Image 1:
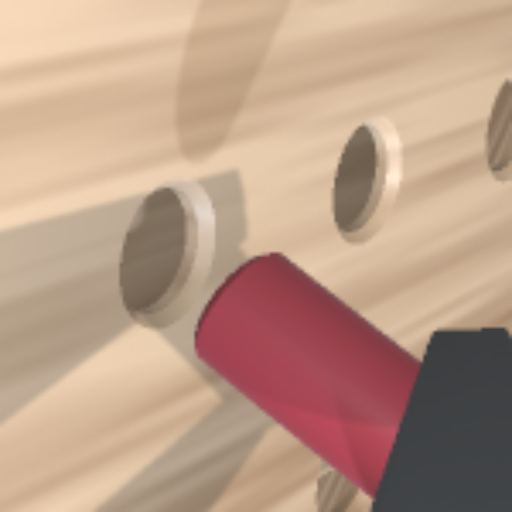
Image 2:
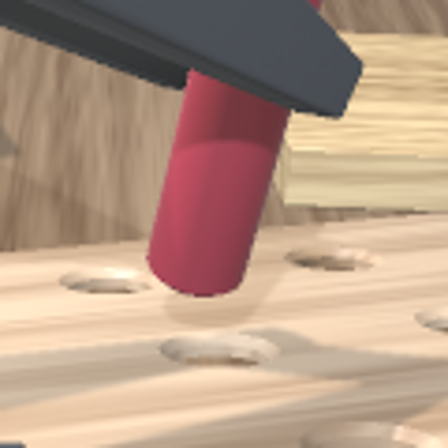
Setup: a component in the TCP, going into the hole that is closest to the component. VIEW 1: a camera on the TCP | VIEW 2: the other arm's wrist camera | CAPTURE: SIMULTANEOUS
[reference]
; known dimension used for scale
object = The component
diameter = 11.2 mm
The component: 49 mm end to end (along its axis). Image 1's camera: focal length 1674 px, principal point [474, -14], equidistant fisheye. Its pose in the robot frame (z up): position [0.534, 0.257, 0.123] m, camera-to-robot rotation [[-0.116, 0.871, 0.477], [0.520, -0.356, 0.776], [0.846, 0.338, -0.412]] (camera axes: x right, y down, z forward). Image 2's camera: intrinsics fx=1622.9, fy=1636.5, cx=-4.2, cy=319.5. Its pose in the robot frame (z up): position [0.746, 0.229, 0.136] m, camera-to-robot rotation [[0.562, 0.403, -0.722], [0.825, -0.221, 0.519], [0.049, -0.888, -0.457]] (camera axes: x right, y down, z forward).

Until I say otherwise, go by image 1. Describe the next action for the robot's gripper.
Tilt the component's rear end 22° toward the top of the picture and 11° toward the viewer, pivoting on its tip. Move the component 2.3 mm toward the top of the picture and 3.2 mm away from the viewer. Then slide it straight in.
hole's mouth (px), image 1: [169, 253]
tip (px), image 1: [233, 300]
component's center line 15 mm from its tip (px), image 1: [369, 409]
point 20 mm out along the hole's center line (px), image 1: [361, 306]
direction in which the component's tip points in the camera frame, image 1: [-0.78, -0.53, 0.34]
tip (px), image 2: [193, 271]
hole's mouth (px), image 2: [219, 349]
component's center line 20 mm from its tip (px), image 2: [233, 119]
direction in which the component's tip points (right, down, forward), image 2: [-0.13, 0.77, 0.62]
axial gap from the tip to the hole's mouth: 9.9 mm
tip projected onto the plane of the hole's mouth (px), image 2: [192, 355]
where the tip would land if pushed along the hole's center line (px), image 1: [142, 273]
